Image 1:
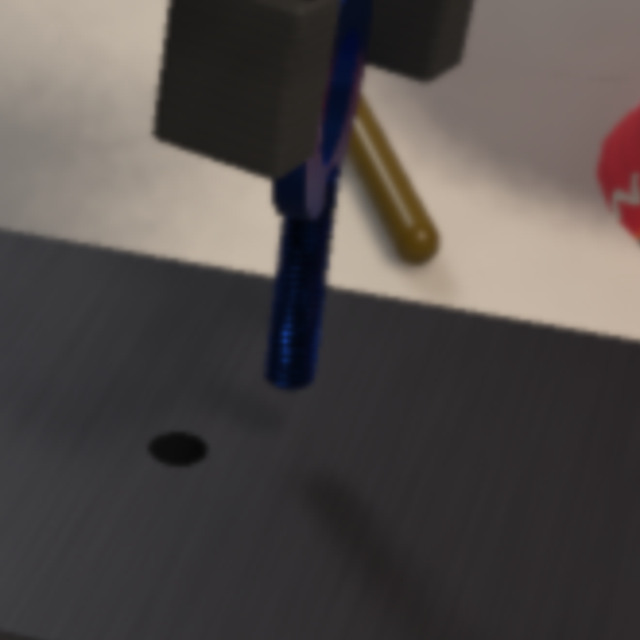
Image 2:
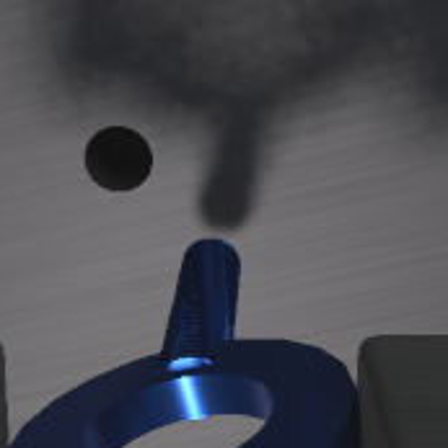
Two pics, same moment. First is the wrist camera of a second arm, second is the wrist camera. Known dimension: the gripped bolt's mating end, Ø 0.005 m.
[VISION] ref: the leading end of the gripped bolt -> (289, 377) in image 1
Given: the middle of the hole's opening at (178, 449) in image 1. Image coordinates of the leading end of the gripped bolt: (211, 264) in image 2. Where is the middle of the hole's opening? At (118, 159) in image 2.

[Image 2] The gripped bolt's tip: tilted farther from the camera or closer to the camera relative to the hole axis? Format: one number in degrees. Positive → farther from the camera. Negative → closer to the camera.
-1

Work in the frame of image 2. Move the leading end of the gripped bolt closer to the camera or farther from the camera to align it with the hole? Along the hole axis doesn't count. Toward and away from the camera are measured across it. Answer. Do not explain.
closer

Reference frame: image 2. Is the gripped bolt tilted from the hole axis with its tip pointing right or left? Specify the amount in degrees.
left, 1 deg
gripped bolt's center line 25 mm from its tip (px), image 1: (317, 143)
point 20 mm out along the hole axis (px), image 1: (187, 270)
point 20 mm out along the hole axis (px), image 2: (80, 234)
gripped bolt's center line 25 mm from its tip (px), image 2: (187, 406)
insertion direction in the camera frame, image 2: [0.09, -0.33, 0.94]
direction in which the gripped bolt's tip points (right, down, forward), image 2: [0.08, -0.35, 0.93]
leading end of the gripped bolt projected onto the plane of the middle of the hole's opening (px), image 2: (216, 239)
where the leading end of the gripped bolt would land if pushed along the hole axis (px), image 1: (284, 431)

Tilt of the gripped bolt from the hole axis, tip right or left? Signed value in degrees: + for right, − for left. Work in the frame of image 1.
-1
